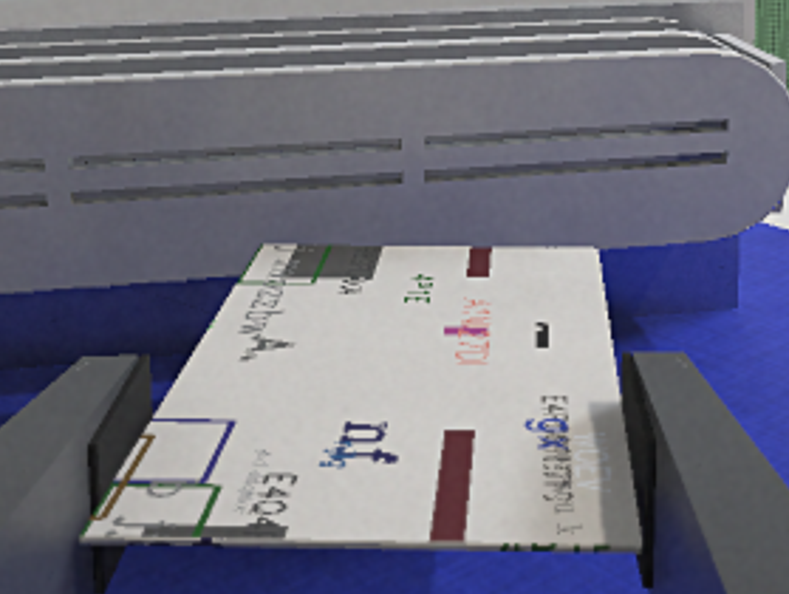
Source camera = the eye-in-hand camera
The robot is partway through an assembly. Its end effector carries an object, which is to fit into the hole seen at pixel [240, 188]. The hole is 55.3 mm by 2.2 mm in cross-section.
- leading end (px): [429, 248]
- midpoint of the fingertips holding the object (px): [387, 418]
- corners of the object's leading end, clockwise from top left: [269, 244], [589, 247], [589, 253], [270, 249]
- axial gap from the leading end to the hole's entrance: 19.6 mm
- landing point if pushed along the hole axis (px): [415, 211]
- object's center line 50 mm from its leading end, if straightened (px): [480, 382]
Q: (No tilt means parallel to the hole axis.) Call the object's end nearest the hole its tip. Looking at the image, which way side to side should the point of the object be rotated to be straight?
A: Left
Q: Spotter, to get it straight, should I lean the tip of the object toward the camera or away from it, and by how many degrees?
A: Toward the camera, 2°
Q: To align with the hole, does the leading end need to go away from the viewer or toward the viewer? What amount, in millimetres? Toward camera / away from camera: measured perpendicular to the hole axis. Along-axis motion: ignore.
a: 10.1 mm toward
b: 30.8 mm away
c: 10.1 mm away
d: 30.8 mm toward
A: a
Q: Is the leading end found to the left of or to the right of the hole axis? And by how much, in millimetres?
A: right, 28.6 mm
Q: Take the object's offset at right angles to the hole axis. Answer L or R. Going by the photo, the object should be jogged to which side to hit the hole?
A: L
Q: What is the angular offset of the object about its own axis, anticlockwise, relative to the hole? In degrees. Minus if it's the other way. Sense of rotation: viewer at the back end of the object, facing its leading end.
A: -1
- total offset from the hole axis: 30.3 mm
